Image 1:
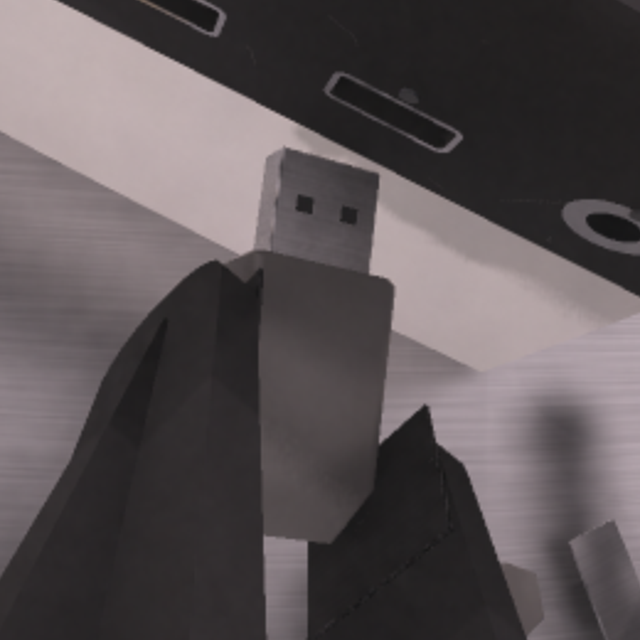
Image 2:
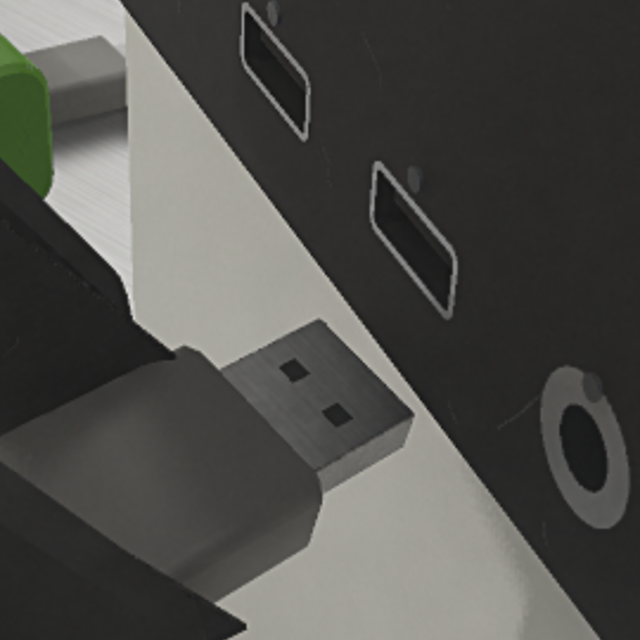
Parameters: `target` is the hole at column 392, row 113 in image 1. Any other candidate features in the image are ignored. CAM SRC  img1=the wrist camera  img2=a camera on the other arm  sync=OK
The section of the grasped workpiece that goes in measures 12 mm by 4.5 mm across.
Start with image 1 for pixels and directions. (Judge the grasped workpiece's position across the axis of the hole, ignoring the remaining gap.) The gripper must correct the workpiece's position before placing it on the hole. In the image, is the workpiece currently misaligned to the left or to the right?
To the left

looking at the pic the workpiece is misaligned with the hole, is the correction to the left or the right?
to the right

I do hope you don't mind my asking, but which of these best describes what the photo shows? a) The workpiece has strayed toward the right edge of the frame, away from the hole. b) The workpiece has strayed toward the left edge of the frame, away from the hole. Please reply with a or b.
b

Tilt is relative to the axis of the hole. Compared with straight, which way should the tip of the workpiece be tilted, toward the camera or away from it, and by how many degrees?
Away from the camera, 2.6°

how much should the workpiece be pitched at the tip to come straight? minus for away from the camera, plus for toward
-2.6°

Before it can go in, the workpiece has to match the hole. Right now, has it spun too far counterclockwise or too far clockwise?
clockwise

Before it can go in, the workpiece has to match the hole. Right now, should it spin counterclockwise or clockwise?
counterclockwise

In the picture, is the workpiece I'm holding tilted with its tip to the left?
Yes

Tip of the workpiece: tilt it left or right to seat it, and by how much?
Right by 17.0°

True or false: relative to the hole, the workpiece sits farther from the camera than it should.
True

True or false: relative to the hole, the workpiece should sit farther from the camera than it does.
False

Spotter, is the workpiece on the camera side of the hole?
No
